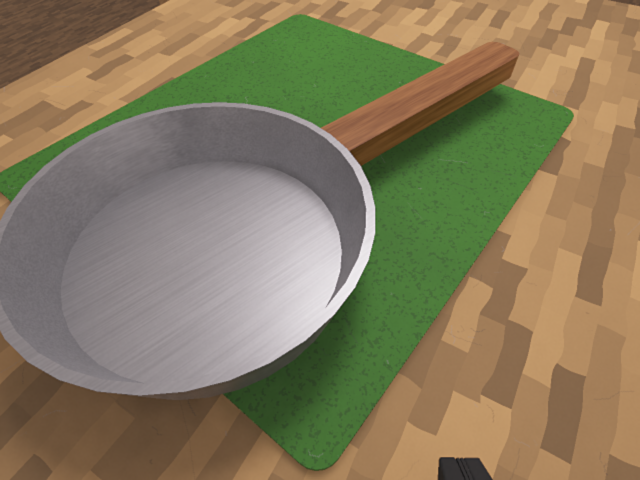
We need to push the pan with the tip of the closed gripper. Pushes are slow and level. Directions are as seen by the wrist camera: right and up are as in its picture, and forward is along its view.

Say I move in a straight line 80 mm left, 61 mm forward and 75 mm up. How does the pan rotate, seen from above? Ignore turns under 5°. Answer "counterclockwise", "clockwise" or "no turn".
no turn

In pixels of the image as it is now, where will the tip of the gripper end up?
(230, 225)

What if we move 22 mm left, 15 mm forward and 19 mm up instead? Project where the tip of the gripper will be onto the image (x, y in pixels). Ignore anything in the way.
(375, 392)

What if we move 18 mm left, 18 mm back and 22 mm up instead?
(410, 427)

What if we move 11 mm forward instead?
(447, 455)
